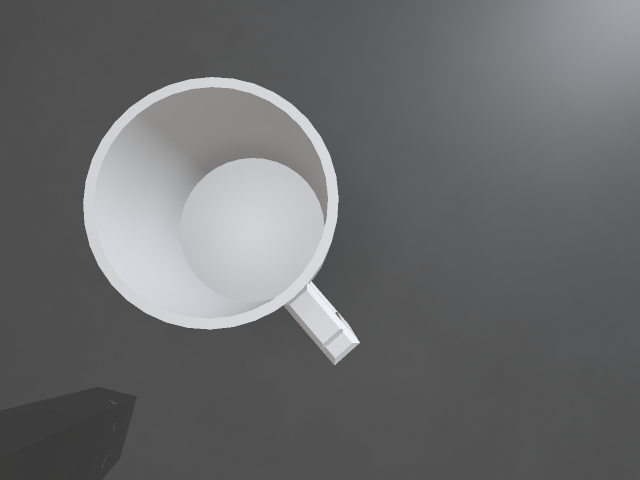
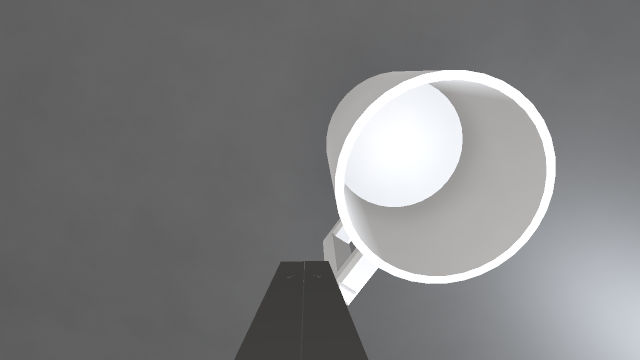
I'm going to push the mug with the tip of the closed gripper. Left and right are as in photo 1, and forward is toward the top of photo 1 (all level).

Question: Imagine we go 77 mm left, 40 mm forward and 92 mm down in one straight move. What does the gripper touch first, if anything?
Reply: Nothing
